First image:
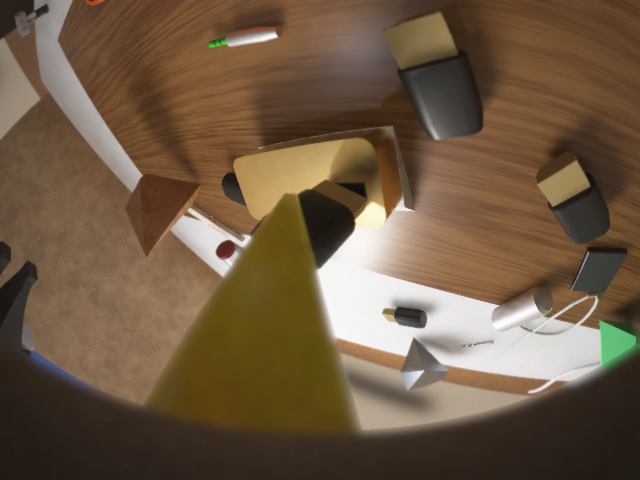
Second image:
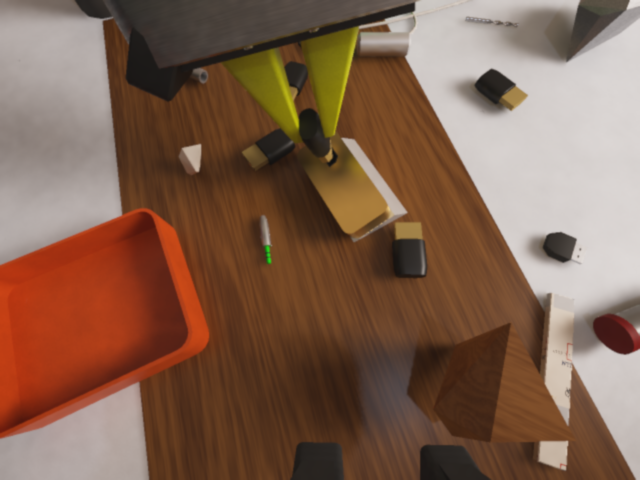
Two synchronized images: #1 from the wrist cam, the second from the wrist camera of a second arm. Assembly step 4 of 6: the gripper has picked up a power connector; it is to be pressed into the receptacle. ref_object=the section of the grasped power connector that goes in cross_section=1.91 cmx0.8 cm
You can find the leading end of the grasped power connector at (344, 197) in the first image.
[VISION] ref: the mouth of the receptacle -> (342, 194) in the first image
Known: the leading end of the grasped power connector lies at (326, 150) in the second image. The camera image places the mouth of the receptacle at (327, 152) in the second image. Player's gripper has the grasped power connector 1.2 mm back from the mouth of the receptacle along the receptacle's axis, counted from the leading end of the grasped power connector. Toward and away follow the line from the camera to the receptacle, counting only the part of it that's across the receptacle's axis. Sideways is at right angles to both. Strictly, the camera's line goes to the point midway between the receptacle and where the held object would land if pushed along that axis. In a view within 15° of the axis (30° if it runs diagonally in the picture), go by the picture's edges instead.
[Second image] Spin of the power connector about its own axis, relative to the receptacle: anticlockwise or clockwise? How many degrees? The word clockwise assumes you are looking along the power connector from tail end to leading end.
Clockwise, 27 degrees
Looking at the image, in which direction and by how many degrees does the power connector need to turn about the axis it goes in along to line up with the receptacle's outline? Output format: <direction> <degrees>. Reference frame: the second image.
counterclockwise 27
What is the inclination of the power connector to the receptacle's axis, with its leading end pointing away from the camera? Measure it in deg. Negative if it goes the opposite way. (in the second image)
0
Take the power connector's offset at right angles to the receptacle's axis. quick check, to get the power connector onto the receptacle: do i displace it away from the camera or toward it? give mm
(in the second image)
toward the camera, 1.5 mm
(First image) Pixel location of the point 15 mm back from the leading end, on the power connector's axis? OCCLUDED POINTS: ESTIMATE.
(324, 213)
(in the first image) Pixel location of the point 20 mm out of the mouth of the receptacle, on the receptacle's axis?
(314, 217)
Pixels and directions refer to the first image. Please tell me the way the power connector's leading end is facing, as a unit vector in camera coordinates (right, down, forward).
[0.54, -0.51, 0.67]
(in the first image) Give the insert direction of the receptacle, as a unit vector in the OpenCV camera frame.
[0.54, -0.51, 0.67]
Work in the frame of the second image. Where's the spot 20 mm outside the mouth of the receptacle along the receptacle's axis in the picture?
(319, 141)
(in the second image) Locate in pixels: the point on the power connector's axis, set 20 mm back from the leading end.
(318, 138)
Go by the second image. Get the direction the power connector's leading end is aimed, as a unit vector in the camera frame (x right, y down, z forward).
[0.32, 0.16, 0.93]
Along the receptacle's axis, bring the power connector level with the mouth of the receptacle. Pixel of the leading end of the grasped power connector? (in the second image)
(327, 151)
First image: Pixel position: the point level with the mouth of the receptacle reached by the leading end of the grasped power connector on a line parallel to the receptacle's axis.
(346, 195)
